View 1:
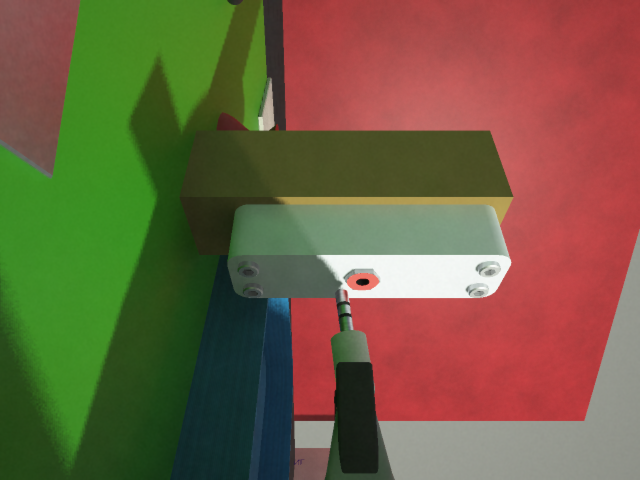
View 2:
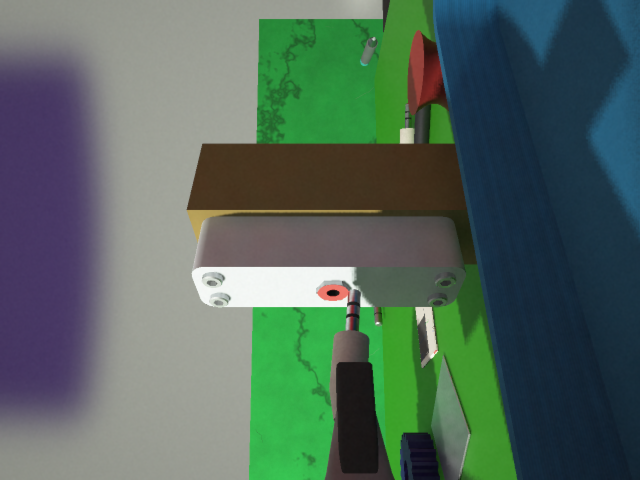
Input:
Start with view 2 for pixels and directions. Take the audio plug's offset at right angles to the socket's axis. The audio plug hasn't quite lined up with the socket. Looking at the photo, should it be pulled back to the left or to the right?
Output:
It should be pulled back to the left.
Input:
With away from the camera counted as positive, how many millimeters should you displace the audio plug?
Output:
2.3 mm
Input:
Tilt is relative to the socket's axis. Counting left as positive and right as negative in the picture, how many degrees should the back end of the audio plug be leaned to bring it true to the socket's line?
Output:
-6°
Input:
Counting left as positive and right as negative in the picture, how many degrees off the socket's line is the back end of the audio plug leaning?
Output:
6°
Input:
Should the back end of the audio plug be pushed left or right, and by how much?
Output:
Right, 6°
